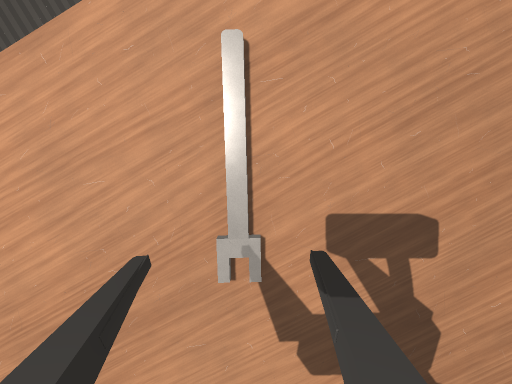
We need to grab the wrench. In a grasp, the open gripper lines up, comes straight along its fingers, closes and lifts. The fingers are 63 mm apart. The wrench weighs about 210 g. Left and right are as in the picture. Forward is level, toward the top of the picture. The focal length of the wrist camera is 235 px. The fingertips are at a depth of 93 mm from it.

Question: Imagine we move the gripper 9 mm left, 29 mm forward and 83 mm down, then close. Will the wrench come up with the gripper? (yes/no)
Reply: yes

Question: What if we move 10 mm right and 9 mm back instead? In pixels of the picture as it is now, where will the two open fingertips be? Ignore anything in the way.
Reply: (175, 281) and (334, 277)
